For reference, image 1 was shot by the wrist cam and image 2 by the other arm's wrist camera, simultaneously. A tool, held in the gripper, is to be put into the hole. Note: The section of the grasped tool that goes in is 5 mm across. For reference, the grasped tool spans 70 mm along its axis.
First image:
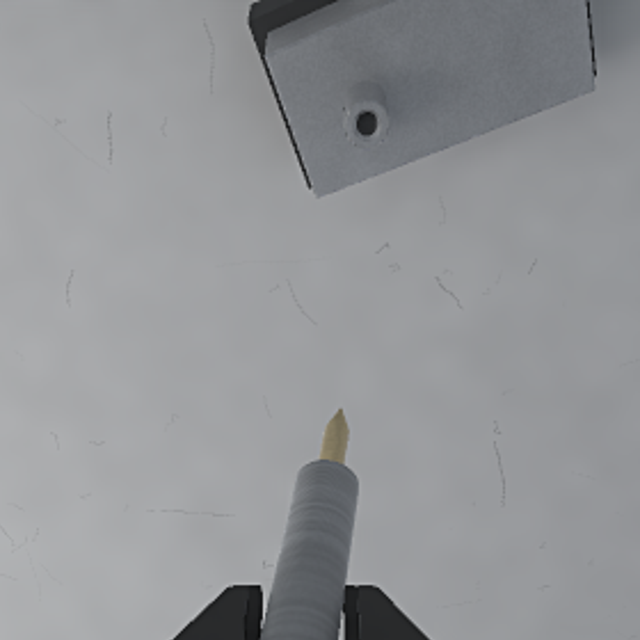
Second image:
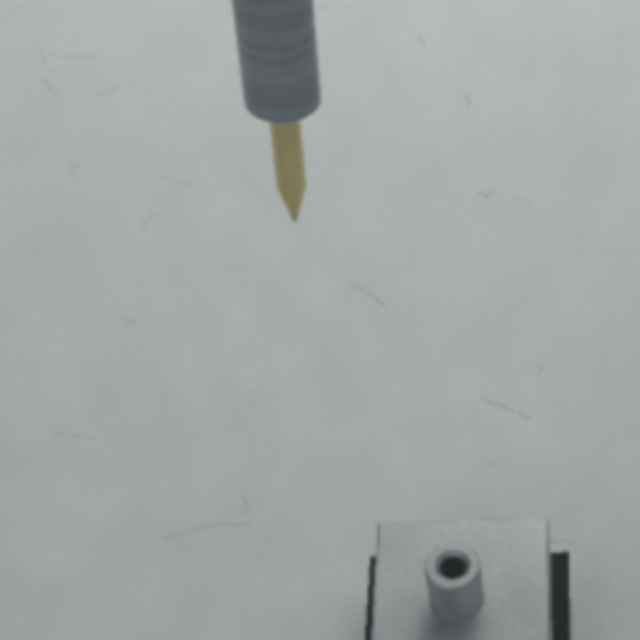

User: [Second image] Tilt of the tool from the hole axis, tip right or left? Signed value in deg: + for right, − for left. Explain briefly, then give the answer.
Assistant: Tip at (294, 220)
30 mm back along its center line: (279, 68)
If it were straight, that would be at (266, 81)
The difference has a component of 14.9 px right
At about 6.65 px/mm, that's 14.9 / 6.65 = 2.2 mm
Its tail end leans asin(2.2 / 30) = 4° that way, so its tip points left
Answer: -4
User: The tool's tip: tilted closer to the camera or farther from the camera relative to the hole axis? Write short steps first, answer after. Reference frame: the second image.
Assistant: If it were straight, the tool would be seen about 45° from end-on
It's seen about 50° from end-on
Its tail end leans 50 - 45 = 5° farther from the camera, so its tip points closer to the camera
Answer: Closer
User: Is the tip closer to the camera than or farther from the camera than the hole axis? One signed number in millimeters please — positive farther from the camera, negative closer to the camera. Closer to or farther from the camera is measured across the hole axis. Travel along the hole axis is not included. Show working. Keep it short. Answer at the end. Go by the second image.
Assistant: The second image: tip at (294, 220), hole at (452, 564)
The first image: tip at (340, 409), hole at (367, 125)
Let g be the gap along the axis, d the offset away from the second image's camera, and s the offset to the right in the second image
s ≈ -17.6 mm
In the second image it looks 59.8 mm out along the axis: 0.54 g + 0.84 d + 0.04 s = 59.8
In the first image it looks -11.2 mm across the axis (right is positive): -0.93 d - 0.37 s = -11.2
Solving: g = 82.4 mm, d = 19.0 mm
Answer: 19.0
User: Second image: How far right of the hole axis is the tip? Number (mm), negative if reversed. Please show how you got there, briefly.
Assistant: Tip at (294, 220), hole at (452, 564)
Gap along the axis ≈ 82.5 mm
Pushed straight in, it lands at (352, 502)
Its miss has a component of 87.7 px left
Scale that way ≈ 4.98 px/mm
Offset = 87.7 / 4.98 = 17.6 mm
Answer: -17.6
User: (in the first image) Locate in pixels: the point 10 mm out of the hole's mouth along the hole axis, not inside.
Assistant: (368, 140)
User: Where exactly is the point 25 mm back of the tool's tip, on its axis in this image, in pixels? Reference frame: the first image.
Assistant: (326, 488)
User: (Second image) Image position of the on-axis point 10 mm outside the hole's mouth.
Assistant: (448, 537)
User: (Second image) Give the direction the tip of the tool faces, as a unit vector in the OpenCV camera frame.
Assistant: [-0.05, 0.67, 0.74]
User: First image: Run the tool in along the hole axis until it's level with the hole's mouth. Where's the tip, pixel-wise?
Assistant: (335, 227)
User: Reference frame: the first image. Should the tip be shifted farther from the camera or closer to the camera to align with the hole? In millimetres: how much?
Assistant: 24.1 mm closer
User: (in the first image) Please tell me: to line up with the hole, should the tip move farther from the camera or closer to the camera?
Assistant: Closer
